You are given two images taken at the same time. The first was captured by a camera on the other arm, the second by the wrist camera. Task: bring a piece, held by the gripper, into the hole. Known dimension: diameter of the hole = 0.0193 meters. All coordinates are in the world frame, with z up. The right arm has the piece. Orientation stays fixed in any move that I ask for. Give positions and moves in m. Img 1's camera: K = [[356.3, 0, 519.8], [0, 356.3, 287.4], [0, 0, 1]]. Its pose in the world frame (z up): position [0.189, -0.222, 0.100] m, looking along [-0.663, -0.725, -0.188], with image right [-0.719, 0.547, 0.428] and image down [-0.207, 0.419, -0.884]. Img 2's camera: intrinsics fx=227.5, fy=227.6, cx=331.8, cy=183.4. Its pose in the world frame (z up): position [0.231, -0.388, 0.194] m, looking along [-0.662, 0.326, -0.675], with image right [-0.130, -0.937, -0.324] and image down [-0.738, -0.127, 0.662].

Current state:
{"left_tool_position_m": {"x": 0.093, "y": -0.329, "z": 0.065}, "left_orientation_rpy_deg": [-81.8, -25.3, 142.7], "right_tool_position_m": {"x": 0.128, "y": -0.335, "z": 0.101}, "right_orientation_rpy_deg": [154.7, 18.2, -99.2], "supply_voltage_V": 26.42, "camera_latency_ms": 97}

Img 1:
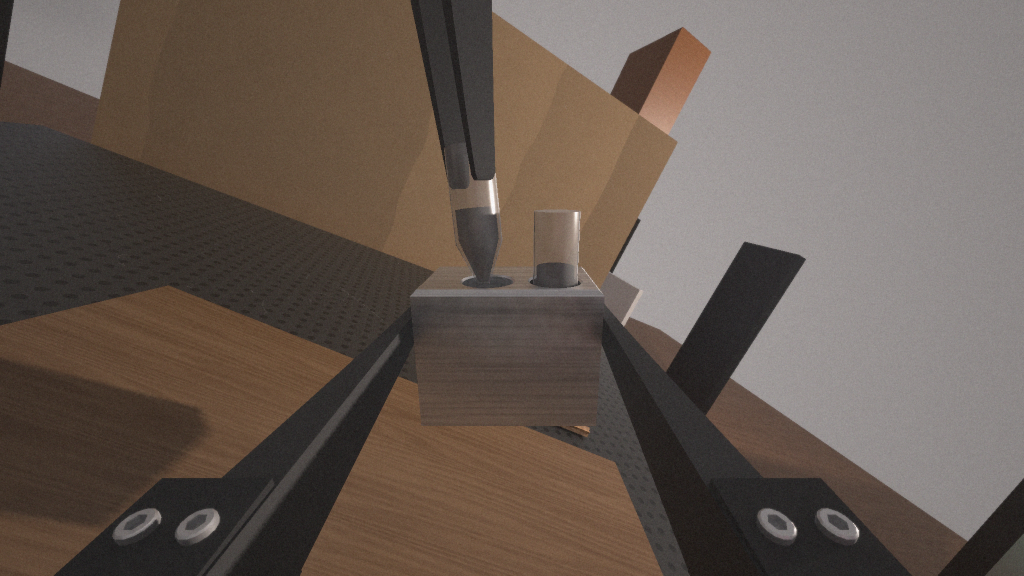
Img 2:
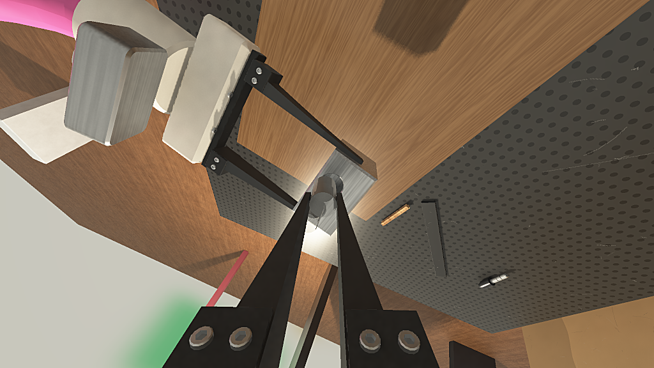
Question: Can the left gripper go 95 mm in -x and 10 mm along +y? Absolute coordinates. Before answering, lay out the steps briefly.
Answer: Now at {"x": 0.093, "y": -0.329, "z": 0.065}
Move by {"x": -0.095, "y": 0.010, "z": 0.000}
x: 0.093 - 0.095 = -0.002
y: -0.329 + 0.010 = -0.319
z: 0.065 + 0.000 = 0.065
=> {"x": -0.002, "y": -0.319, "z": 0.065}
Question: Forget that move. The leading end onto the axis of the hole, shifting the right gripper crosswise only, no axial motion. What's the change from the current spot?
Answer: {"x": -0.004, "y": -0.005, "z": 0.001}
